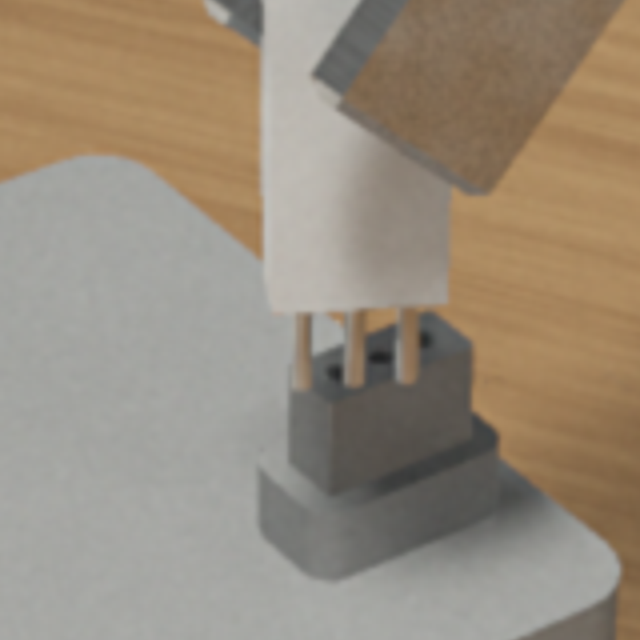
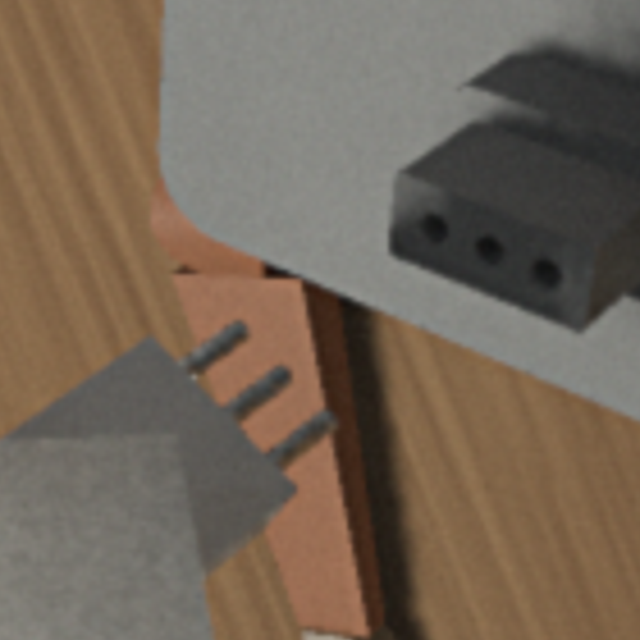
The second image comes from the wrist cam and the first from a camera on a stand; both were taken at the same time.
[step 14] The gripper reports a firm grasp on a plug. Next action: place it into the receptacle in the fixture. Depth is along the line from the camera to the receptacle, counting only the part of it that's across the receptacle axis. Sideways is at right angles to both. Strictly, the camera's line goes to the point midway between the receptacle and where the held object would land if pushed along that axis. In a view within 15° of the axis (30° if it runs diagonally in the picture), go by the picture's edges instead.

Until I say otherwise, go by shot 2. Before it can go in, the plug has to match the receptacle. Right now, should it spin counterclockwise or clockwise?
counterclockwise
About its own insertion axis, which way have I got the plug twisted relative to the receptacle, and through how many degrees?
Clockwise, through 28 degrees.
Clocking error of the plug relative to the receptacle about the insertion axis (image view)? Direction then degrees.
CW 28 deg
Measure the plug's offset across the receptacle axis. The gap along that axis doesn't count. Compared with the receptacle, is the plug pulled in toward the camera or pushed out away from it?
Pushed out
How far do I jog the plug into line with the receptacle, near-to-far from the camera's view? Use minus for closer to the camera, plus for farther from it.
-12.1 mm
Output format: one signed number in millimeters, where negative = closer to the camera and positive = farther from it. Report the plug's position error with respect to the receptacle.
12.1
